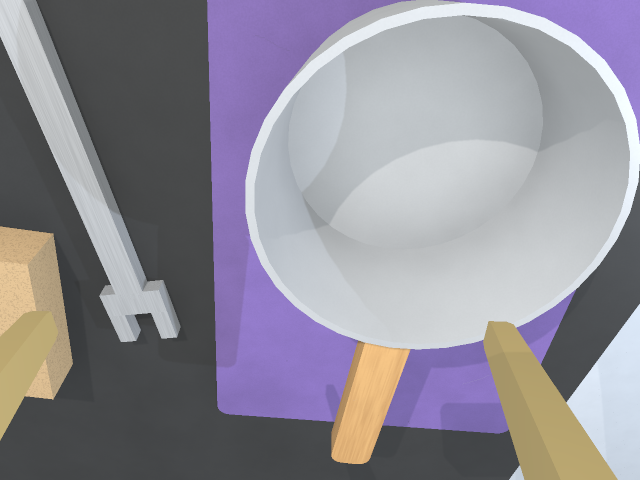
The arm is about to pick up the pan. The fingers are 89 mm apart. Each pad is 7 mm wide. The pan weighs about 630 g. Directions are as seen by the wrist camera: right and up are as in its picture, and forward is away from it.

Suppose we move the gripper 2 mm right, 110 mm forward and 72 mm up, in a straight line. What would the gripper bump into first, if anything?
Nothing
